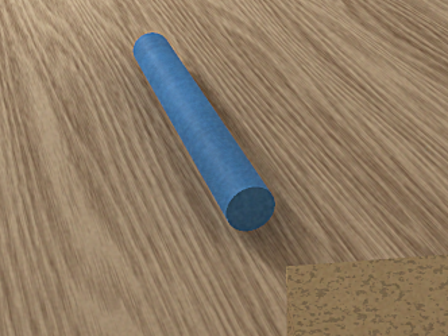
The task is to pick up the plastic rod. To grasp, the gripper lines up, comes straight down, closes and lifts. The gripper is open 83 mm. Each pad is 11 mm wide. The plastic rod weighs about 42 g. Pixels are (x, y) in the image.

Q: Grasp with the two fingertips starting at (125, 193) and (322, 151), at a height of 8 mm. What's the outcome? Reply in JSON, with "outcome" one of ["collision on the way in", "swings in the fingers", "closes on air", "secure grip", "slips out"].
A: {"outcome": "secure grip"}
